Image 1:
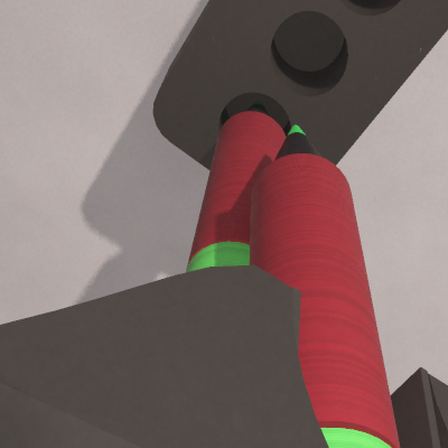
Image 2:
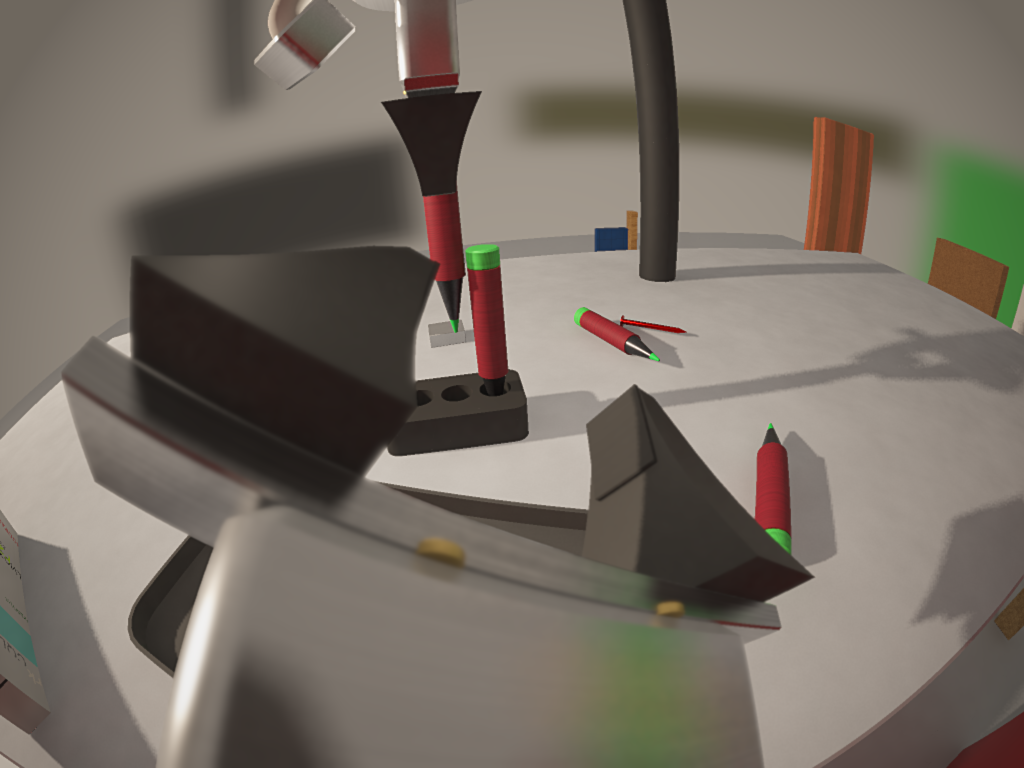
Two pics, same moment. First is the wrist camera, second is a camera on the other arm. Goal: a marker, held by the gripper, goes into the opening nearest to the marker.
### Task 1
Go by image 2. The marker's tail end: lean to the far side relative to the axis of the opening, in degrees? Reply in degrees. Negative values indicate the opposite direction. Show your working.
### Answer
If it were straight, the marker would be seen about 68° from end-on
It's seen about 71° from end-on
Its tail end leans 71 - 68 = 3° to the far side, so its leading end points to the near side
Answer: 3
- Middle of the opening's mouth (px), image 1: (309, 55)
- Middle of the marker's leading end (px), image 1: (295, 129)
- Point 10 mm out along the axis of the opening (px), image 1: (309, 67)
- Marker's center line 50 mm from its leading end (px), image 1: (306, 256)
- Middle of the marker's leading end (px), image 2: (456, 332)
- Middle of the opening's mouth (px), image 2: (456, 393)
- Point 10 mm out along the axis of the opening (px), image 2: (454, 378)
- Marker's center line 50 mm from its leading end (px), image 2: (445, 244)
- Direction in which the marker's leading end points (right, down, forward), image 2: [0.06, 0.88, 0.47]
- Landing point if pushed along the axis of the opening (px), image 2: (464, 392)
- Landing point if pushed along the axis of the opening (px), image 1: (297, 70)
